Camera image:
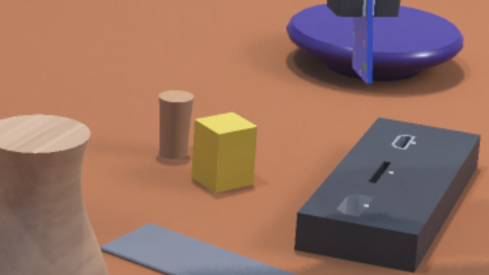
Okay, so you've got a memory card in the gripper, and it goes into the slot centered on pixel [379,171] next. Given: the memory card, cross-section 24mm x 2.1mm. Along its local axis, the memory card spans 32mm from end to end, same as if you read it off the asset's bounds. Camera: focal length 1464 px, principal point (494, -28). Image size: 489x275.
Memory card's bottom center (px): (362, 75)
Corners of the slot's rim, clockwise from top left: (384, 160), (391, 161), (375, 182), (367, 181)
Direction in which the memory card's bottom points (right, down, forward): [-0.03, 0.98, 0.18]
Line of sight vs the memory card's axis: 75°
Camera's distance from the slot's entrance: 61.2 cm
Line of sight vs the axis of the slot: 67°
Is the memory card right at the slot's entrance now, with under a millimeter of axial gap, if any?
No
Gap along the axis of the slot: 52.9 mm
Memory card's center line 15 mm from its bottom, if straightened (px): (365, 38)
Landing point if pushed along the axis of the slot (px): (350, 204)
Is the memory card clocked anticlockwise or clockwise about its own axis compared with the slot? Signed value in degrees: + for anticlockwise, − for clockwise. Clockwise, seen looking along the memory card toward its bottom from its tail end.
29
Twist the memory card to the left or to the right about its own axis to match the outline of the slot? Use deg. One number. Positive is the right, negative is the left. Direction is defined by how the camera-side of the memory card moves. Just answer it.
-29
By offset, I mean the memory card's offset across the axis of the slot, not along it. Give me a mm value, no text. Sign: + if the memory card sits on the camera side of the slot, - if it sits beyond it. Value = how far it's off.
35.7
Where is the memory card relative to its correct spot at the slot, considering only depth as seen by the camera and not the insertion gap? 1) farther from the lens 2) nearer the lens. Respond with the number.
2
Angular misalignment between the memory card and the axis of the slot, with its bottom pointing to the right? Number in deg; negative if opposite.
4
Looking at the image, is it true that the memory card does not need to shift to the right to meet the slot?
No
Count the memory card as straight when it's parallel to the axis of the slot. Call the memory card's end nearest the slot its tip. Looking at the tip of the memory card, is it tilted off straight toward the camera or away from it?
Toward
